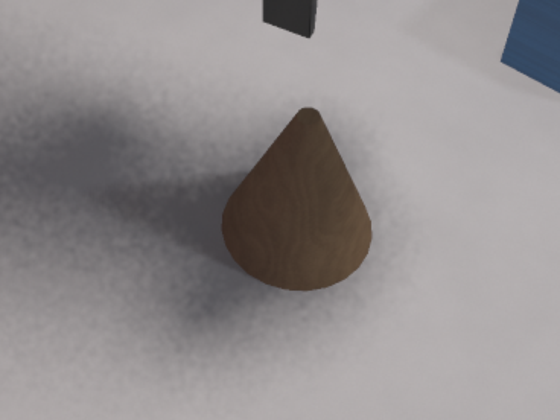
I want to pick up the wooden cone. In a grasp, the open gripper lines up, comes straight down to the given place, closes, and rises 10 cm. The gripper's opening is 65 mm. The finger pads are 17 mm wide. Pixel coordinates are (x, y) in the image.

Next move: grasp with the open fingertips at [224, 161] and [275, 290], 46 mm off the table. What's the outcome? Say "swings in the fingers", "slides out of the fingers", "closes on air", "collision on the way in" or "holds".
closes on air
